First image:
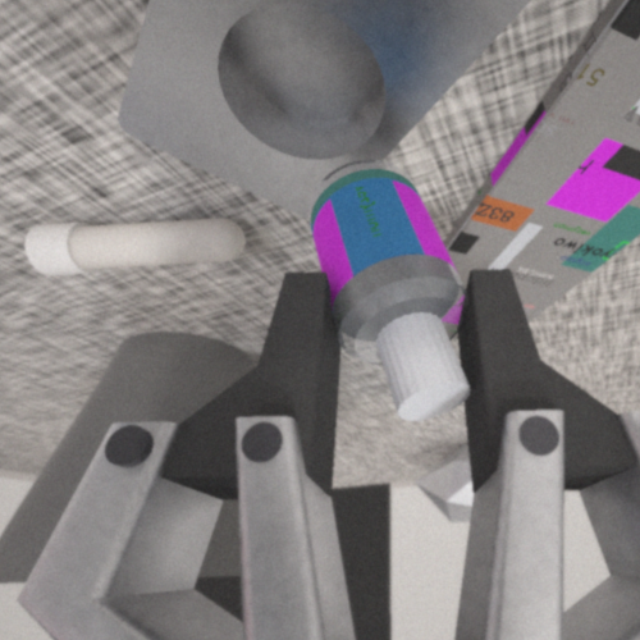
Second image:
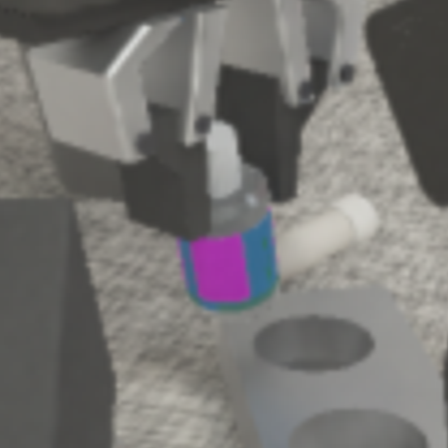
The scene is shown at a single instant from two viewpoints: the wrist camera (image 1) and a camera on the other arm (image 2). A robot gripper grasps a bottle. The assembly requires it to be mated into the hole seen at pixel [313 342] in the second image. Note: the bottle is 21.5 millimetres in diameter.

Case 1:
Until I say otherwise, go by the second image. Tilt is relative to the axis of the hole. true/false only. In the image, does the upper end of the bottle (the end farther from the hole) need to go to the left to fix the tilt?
false
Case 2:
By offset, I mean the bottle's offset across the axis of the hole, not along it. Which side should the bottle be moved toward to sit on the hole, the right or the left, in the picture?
right
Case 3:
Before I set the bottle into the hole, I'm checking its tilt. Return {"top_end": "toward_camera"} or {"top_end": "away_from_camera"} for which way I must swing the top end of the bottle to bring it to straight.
{"top_end": "away_from_camera"}
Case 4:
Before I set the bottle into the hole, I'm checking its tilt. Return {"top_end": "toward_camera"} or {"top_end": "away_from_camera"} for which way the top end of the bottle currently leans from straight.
{"top_end": "toward_camera"}
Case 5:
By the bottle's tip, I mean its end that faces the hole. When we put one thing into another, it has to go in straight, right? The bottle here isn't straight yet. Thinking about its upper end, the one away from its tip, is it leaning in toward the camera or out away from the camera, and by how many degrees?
In toward the camera, 16 degrees.
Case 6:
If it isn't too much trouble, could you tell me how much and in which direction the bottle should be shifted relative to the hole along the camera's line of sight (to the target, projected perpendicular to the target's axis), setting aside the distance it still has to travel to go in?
4.2 mm toward the camera
